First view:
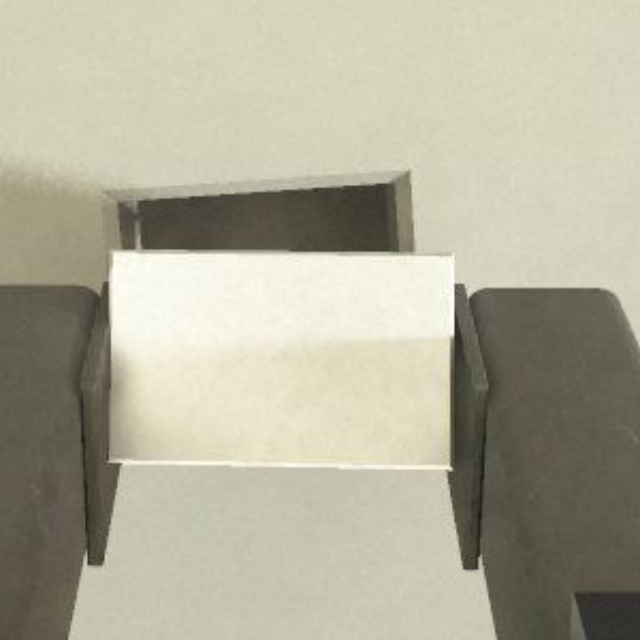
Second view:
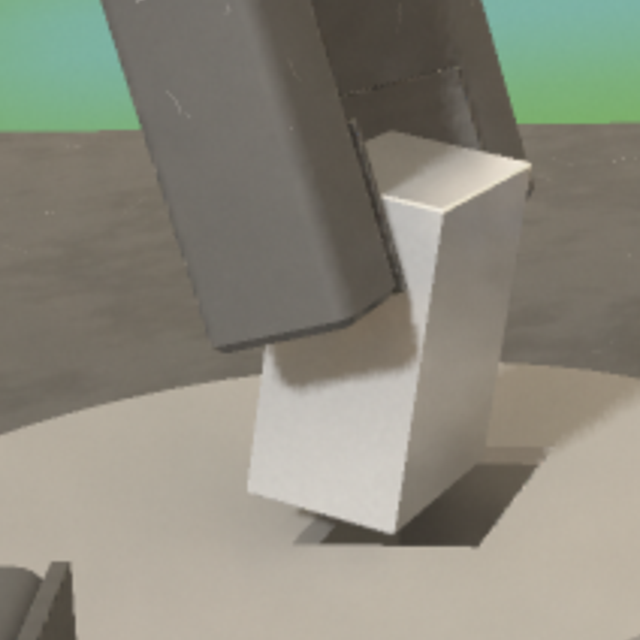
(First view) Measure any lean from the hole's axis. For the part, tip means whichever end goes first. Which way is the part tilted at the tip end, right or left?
Right
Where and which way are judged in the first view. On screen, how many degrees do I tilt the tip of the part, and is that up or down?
14°, up
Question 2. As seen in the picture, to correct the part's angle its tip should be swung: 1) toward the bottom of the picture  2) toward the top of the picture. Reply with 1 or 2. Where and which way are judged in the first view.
2
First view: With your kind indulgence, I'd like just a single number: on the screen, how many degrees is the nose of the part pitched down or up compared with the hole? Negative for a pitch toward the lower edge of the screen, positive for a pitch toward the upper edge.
-14°
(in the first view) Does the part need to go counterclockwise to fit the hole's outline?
Yes
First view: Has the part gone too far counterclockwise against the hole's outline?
No
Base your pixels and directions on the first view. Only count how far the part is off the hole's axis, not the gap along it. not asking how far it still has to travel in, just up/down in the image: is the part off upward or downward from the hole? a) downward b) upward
a
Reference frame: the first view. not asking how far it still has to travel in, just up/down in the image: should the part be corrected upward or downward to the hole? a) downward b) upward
b
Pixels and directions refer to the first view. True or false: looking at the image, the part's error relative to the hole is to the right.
True
